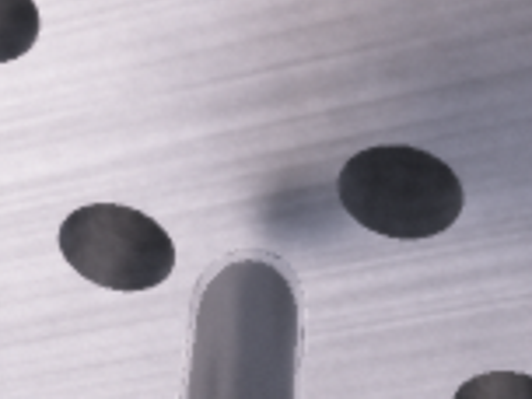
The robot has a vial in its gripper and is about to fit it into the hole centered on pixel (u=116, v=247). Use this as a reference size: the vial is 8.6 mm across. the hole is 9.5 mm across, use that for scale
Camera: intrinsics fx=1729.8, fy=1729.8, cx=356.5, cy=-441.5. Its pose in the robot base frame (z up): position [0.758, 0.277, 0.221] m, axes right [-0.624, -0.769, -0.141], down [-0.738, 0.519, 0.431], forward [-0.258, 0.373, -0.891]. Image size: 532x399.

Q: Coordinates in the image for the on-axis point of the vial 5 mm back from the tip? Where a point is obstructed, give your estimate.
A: (247, 319)

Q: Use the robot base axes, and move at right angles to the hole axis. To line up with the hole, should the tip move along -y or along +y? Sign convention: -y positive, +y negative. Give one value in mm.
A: -11.5

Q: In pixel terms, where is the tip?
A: (252, 263)

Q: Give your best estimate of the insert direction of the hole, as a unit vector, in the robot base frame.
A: [0.00, 0.00, -1.00]

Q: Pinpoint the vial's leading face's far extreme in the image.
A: (246, 280)

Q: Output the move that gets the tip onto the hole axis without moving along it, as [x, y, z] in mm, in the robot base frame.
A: [4.2, 11.5, 0.0]

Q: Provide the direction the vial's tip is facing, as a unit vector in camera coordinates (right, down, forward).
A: [0.02, -0.45, 0.89]

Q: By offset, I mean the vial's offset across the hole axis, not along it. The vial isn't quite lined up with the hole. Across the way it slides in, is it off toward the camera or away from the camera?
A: toward

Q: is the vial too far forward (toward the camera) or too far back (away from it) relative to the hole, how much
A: too far forward, 6.7 mm

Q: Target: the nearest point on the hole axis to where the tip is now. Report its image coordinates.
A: (104, 283)

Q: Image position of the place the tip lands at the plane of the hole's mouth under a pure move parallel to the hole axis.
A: (261, 227)

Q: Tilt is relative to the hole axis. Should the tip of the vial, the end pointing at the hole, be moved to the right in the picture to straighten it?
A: Yes

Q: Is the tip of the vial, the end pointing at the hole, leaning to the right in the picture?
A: No

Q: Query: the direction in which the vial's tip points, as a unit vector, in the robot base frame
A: [0.09, 0.08, -0.99]

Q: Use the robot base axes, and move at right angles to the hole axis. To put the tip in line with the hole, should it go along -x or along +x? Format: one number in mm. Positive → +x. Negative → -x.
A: 4.2
